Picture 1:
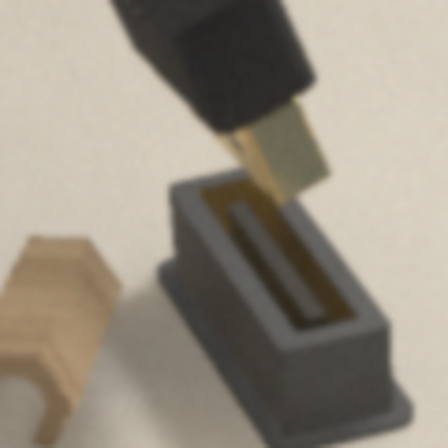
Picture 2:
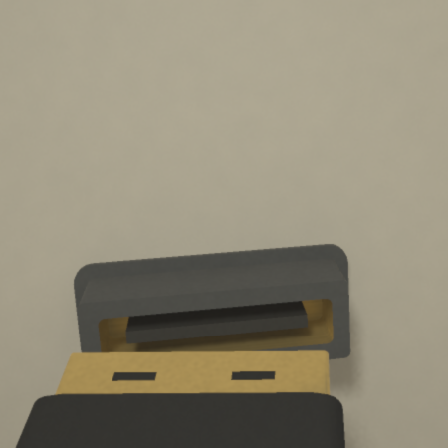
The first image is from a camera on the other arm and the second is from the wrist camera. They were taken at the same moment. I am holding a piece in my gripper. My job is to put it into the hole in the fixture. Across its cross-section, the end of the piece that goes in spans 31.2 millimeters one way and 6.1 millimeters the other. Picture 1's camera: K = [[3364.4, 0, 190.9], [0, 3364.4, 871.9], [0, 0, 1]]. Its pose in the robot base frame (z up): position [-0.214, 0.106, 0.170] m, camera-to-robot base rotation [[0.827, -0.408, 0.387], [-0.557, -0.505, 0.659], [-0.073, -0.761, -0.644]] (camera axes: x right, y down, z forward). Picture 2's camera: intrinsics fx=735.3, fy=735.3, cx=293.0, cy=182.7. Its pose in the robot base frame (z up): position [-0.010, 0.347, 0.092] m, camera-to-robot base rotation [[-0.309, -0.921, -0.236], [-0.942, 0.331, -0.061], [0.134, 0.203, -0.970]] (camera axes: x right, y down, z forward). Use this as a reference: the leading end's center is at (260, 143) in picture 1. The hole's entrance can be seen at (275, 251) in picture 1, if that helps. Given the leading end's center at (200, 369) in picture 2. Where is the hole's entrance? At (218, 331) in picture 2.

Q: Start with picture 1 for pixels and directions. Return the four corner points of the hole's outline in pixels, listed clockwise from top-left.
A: (194, 189), (255, 175), (361, 318), (296, 334)

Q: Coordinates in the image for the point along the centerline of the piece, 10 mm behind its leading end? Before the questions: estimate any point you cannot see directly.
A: (219, 57)

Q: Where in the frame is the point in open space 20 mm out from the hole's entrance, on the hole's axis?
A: (263, 71)

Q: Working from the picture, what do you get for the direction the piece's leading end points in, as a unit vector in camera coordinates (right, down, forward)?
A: [0.41, 0.73, 0.55]

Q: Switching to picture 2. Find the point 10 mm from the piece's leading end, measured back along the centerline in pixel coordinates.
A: (189, 434)

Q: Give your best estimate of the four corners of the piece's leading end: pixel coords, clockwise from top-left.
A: (69, 351), (328, 349), (328, 386), (78, 388)

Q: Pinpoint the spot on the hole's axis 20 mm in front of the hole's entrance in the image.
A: (224, 403)

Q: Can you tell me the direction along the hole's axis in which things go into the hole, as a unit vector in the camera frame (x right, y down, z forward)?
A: [-0.13, -0.20, 0.97]

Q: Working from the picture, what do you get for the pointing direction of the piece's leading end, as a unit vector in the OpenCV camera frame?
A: [0.02, -0.50, 0.86]

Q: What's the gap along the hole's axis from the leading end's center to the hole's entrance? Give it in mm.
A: 11 mm

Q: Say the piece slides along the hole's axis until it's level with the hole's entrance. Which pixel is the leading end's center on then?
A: (199, 333)

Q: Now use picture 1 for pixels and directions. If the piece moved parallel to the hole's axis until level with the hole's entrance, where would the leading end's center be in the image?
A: (266, 240)

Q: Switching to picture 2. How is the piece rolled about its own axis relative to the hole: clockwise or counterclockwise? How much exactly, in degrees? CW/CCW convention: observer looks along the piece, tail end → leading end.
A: 0°

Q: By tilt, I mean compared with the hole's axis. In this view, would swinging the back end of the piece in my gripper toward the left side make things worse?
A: Yes

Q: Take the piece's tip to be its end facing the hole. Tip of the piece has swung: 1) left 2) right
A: 2

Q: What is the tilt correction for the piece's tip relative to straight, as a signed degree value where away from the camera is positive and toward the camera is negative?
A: +18°

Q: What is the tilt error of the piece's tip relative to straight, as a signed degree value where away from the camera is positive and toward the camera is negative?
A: -18°

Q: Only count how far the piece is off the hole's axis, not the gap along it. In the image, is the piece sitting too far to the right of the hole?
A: No

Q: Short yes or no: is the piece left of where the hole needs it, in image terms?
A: Yes
